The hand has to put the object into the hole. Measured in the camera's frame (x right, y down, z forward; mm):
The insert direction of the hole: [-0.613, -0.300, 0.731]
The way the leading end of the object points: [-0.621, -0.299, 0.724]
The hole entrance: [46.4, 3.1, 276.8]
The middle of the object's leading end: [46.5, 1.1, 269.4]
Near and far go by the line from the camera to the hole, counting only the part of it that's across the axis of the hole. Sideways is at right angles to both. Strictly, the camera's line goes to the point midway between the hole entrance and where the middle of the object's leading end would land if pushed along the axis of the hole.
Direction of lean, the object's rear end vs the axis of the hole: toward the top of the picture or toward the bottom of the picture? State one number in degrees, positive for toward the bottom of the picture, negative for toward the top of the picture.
0
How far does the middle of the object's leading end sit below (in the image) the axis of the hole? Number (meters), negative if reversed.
-0.0024
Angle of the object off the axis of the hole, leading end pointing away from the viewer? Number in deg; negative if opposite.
-1
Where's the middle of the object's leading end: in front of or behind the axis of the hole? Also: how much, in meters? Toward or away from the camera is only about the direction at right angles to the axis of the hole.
In front, 0.0054 m
